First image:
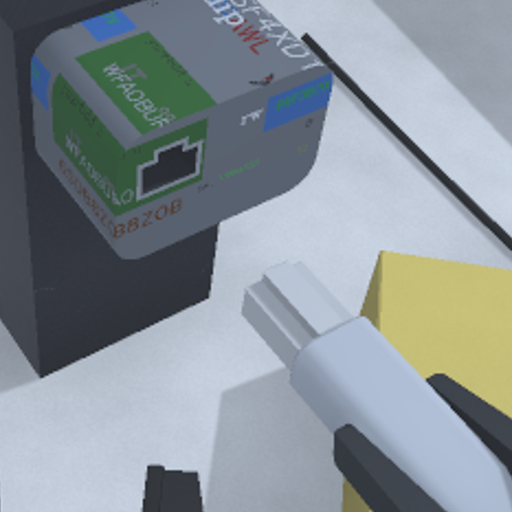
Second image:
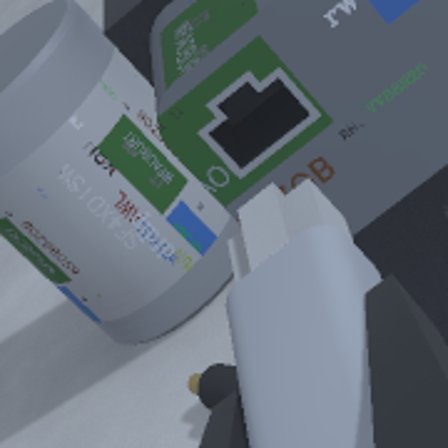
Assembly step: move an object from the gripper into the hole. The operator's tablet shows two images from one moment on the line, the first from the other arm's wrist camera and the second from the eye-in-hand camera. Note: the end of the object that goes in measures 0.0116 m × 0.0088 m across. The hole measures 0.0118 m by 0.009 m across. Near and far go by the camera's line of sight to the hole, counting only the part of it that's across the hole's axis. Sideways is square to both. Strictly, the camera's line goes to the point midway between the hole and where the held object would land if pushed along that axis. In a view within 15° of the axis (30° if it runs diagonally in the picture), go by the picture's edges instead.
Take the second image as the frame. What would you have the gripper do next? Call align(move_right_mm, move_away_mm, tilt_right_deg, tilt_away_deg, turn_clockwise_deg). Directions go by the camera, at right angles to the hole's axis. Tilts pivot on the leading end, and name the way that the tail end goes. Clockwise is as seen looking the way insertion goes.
align(0.0, 0.0, -1, 0, 0)
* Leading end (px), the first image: (270,286)
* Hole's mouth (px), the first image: (169,170)
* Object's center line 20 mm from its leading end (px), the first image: (345,370)
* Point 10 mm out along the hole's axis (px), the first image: (199,205)
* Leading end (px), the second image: (285,228)
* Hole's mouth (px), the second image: (259,123)
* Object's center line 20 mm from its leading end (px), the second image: (309,315)
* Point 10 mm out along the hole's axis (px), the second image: (267,154)
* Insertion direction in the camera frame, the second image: [-0.13, -0.47, 0.88]
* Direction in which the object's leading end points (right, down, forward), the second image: [-0.14, -0.46, 0.88]
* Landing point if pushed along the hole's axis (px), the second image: (259,123)
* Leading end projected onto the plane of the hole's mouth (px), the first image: (169,170)
